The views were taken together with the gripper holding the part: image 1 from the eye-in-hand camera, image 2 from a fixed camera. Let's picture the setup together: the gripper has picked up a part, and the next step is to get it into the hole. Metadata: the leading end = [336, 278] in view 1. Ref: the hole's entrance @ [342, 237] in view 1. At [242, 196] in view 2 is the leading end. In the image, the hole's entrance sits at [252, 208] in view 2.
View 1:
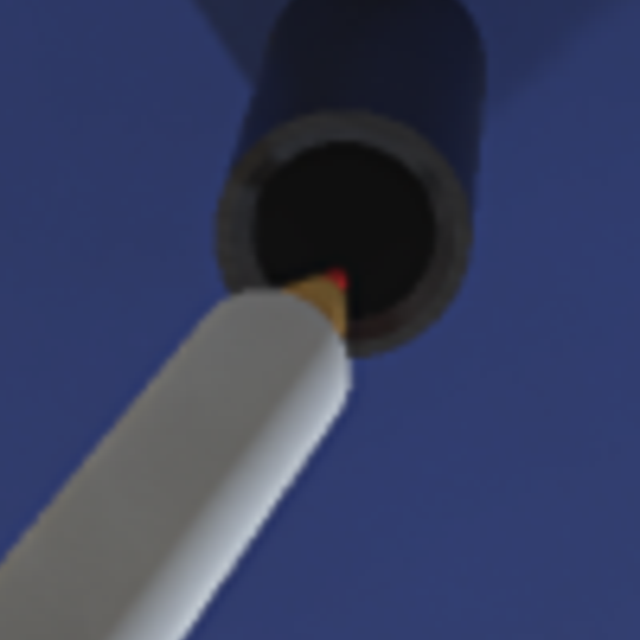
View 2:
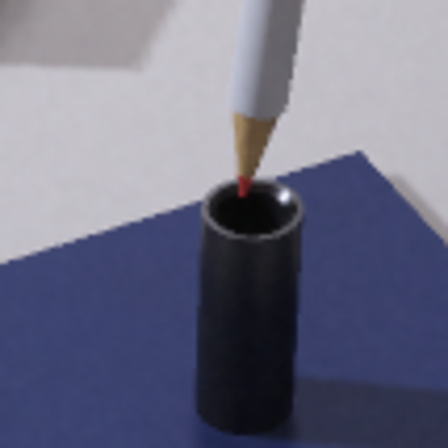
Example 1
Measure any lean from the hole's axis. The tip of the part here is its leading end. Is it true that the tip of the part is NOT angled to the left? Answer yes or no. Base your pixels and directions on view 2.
no
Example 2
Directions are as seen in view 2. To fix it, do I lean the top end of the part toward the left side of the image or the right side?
Left side
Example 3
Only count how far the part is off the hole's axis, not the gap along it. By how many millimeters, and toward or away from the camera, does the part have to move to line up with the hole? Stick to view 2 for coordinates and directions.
2.0 mm toward the camera.
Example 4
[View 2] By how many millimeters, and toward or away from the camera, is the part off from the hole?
2.0 mm away from the camera.
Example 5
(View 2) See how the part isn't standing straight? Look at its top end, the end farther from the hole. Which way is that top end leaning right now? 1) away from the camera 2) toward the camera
1
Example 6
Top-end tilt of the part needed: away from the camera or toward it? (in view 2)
The top end needs tilting 9° toward the camera.
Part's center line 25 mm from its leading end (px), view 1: [245, 399]
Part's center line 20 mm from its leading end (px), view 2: [258, 97]
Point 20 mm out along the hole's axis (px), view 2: [256, 118]
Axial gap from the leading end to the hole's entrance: 1.2 mm
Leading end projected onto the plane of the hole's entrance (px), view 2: [242, 201]
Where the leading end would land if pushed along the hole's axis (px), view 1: [337, 273]
